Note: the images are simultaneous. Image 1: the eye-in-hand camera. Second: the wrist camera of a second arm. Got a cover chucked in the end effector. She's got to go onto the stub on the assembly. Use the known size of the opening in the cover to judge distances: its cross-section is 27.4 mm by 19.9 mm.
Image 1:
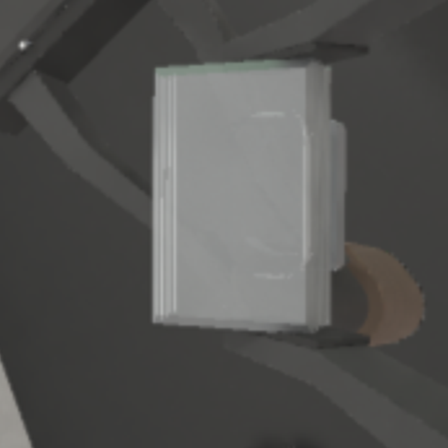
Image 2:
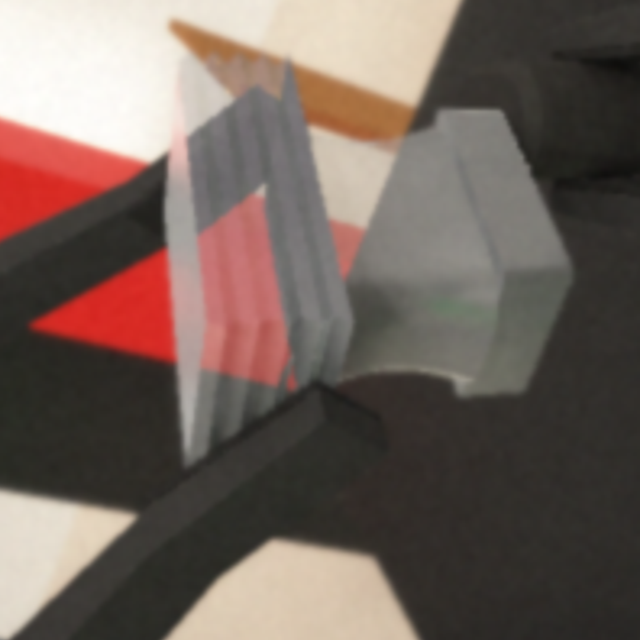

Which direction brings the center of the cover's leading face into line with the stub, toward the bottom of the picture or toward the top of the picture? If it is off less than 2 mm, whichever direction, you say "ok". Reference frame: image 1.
down

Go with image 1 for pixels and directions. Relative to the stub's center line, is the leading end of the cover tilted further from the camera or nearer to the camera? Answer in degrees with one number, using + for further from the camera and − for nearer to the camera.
5

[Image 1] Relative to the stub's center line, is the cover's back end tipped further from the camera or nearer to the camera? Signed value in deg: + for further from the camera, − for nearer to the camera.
-5

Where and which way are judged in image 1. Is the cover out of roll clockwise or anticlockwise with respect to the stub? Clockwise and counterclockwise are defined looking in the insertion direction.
clockwise

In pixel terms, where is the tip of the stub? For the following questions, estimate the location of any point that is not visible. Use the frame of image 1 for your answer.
(272, 293)

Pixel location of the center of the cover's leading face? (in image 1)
(289, 195)

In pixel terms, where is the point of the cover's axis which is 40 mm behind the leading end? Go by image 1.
(238, 195)

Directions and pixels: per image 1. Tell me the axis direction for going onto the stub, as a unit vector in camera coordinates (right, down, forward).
[0.52, 0.10, 0.85]

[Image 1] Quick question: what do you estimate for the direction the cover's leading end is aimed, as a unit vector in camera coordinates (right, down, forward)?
[0.46, -0.01, 0.89]

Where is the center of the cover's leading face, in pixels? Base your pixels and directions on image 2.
(511, 247)

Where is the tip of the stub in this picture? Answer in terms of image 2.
(487, 119)

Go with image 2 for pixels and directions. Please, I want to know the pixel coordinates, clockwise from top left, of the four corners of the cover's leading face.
(501, 105), (577, 273), (523, 397), (461, 227)

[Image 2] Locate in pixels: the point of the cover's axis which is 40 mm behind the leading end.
(232, 254)

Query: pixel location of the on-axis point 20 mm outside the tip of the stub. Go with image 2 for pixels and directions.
(370, 119)

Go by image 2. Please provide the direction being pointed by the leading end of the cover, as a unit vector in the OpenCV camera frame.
[0.96, 0.01, 0.27]

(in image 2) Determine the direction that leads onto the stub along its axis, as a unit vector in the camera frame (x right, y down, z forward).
[0.92, 0.00, 0.39]

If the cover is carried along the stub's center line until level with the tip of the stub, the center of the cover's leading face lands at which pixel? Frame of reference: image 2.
(537, 245)

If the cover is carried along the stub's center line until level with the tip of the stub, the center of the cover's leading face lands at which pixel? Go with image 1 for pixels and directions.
(294, 196)

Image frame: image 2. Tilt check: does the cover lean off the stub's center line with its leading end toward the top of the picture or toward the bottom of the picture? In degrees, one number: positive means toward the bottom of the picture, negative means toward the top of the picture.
1

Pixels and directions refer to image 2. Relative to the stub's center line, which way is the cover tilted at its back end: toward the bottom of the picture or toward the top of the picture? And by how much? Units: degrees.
up, 1°
